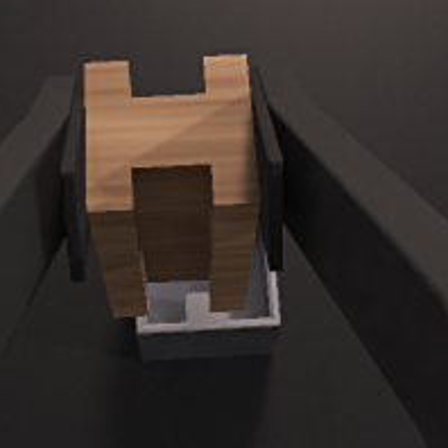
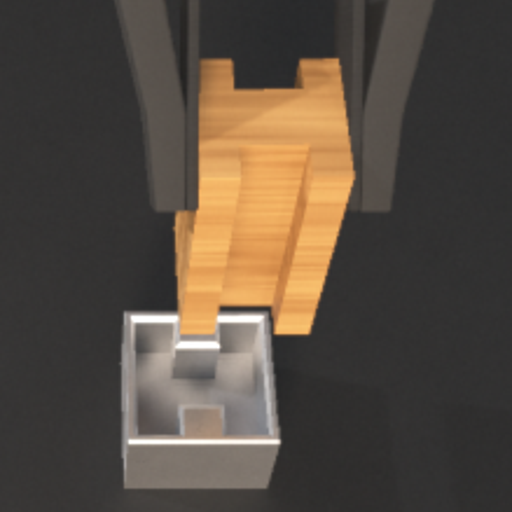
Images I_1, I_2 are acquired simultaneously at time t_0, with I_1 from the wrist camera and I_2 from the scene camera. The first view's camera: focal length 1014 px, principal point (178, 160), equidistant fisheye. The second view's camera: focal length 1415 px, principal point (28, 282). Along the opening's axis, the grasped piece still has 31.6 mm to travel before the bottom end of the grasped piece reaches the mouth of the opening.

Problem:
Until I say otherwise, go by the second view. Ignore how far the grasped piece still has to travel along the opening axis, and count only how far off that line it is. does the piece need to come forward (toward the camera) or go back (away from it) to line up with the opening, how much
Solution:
forward, 10.4 mm
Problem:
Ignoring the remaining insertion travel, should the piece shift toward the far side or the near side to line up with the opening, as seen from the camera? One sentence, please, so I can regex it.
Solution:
It should shift toward the near side.
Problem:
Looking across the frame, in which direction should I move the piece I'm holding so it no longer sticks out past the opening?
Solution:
To the left.
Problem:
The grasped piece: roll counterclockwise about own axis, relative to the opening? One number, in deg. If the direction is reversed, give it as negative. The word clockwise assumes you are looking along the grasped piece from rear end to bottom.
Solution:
0
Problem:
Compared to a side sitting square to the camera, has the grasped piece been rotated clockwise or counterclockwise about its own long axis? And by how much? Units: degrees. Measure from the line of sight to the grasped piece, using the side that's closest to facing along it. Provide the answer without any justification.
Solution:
counterclockwise, 13°
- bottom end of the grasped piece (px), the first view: (175, 253)
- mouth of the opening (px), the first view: (204, 261)
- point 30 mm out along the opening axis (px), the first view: (205, 219)
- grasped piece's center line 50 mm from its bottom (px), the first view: (171, 160)
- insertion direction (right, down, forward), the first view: [0.02, 0.43, 0.90]
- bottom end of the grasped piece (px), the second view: (240, 279)
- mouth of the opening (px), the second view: (200, 374)
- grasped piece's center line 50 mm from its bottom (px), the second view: (264, 154)
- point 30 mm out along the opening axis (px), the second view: (209, 315)
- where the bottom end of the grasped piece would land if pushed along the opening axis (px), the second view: (227, 343)
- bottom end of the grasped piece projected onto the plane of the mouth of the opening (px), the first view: (178, 295)
